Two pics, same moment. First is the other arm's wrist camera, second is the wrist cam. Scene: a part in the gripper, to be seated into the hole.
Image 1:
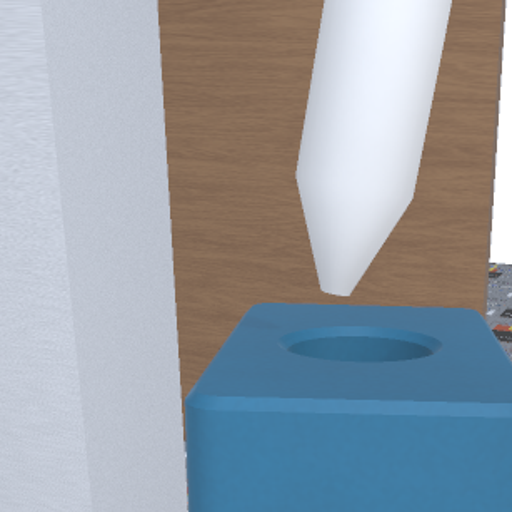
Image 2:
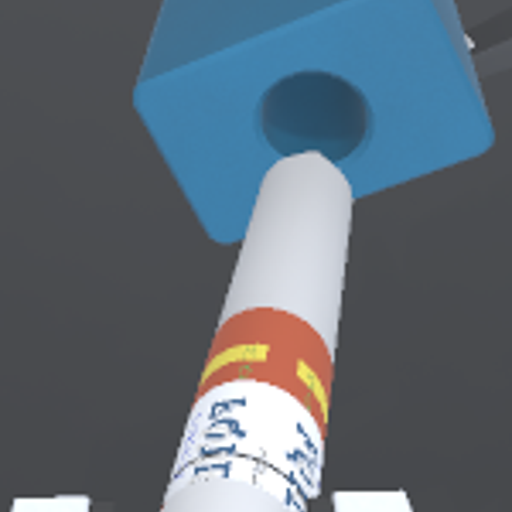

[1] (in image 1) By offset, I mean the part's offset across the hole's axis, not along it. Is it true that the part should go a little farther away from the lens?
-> No
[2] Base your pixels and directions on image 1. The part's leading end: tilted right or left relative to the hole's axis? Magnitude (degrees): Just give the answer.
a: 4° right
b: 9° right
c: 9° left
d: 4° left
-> c
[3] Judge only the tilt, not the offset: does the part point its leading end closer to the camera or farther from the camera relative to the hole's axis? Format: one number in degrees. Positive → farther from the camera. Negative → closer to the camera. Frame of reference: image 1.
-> -1
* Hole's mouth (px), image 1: [360, 342]
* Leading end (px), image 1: [335, 292]
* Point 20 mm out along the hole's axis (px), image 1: [364, 176]
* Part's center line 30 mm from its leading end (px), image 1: [381, 37]
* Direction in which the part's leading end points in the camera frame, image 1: [-0.19, 0.95, 0.26]
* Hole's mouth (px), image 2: [313, 123]
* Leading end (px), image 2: [313, 161]
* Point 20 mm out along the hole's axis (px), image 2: [313, 193]
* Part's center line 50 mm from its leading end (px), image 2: [275, 344]
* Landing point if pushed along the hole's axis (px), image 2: [313, 141]
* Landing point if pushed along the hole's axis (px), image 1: [334, 339]
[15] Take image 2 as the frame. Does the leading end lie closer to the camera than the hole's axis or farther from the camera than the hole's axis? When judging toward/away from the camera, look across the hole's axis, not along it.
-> Farther
